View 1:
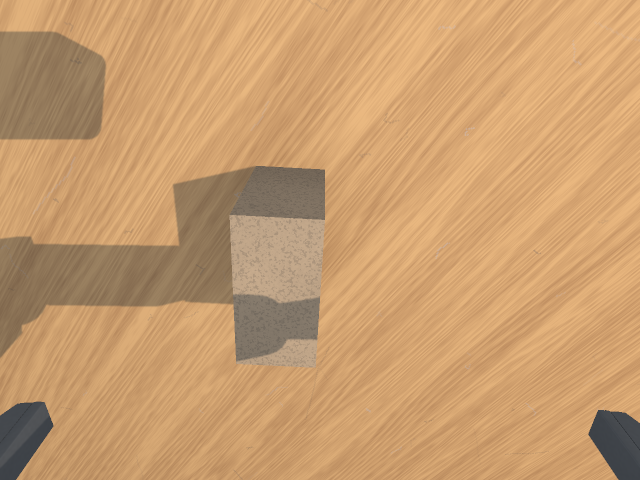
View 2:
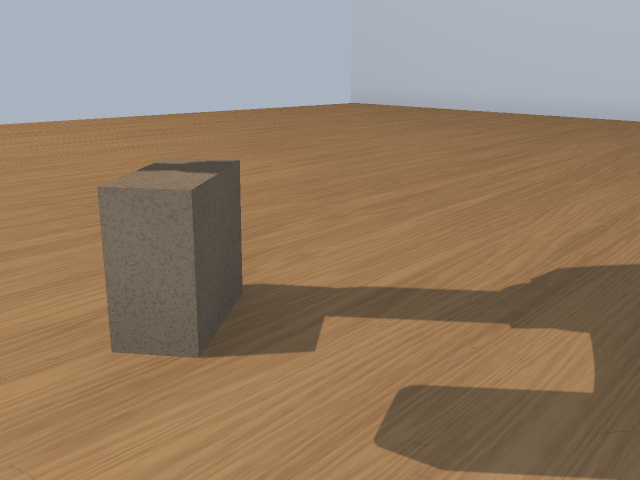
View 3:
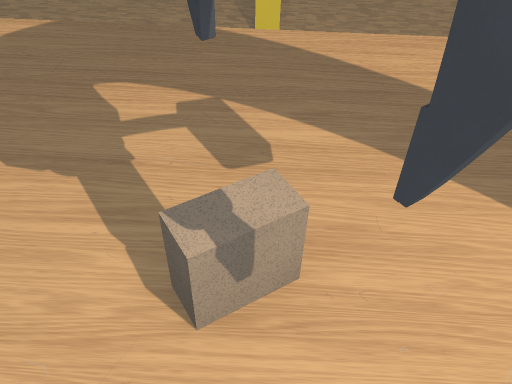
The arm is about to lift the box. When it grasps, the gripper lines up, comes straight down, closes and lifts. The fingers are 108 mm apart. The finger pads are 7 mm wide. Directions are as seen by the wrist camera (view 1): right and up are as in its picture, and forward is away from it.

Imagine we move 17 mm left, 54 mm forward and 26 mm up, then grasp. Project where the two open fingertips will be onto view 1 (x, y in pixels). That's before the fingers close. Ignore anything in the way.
(105, 265) and (433, 270)

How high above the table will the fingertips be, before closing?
56 mm

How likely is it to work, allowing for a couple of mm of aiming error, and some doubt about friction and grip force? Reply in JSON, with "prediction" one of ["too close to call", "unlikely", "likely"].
{"prediction": "too close to call"}

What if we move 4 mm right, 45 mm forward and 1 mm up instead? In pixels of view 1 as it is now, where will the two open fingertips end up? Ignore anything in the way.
(157, 348) and (507, 353)

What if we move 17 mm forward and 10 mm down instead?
(96, 424) and (545, 431)

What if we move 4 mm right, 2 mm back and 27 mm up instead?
(65, 278) and (620, 285)
